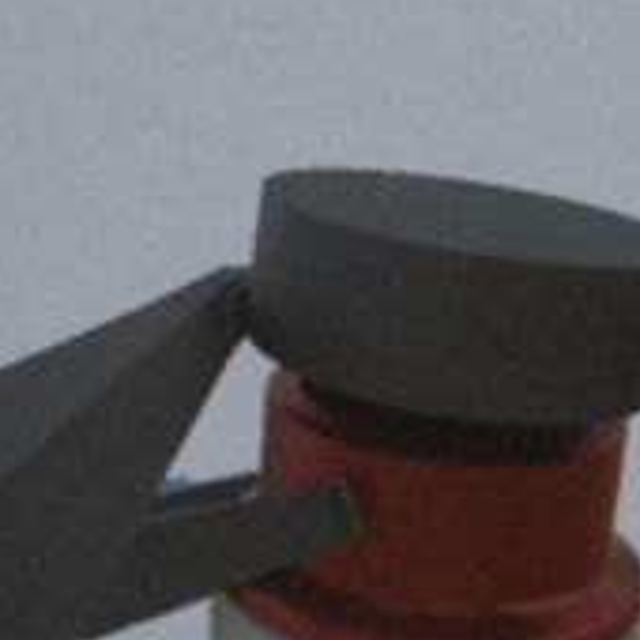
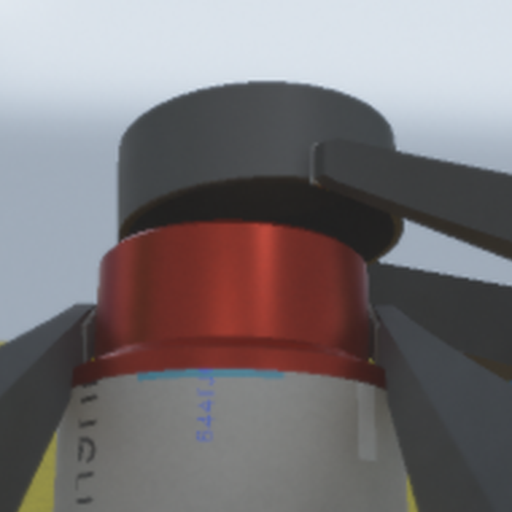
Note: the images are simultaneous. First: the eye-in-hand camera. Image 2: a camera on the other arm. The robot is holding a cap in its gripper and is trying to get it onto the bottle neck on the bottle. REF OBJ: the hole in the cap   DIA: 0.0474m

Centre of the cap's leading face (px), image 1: [454, 354]
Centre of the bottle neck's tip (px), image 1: [448, 392]
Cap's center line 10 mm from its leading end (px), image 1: [467, 273]
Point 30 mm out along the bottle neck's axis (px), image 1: [475, 155]
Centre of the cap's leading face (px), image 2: [261, 241]
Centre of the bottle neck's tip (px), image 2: [233, 269]
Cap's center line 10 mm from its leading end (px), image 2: [258, 189]
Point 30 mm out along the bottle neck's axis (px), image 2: [235, 115]
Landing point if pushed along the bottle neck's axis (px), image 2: [261, 277]
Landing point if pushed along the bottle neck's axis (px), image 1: [448, 407]
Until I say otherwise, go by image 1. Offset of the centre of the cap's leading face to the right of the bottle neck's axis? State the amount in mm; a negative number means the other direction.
0.2
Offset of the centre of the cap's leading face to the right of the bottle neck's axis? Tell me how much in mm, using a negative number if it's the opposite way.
0.2
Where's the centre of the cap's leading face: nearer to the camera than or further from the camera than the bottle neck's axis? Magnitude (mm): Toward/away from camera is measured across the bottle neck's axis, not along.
6.0 mm nearer
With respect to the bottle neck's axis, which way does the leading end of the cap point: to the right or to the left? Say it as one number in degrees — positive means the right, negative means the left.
-3
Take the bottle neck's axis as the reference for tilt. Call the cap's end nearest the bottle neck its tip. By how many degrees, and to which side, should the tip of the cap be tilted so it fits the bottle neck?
3° to the right
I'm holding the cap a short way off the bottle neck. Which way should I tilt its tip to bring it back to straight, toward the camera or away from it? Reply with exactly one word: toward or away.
away
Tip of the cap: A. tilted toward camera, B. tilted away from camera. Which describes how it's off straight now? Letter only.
A
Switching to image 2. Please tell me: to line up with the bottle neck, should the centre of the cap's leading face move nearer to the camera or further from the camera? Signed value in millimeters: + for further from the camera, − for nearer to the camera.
-3.6
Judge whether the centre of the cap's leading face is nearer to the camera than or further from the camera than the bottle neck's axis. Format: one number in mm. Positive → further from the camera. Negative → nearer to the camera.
3.6
